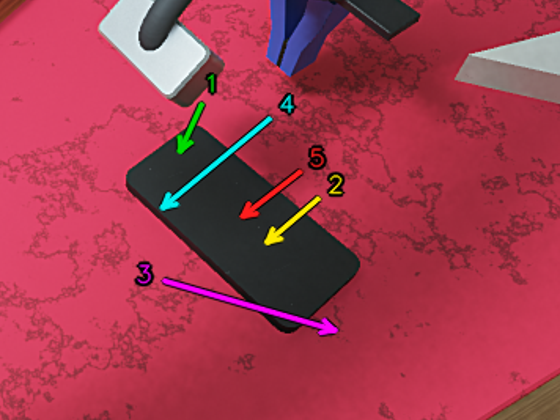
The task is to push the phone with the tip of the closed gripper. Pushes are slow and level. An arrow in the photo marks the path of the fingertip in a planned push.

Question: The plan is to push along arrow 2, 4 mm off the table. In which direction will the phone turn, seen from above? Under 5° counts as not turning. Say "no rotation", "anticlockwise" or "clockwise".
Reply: clockwise
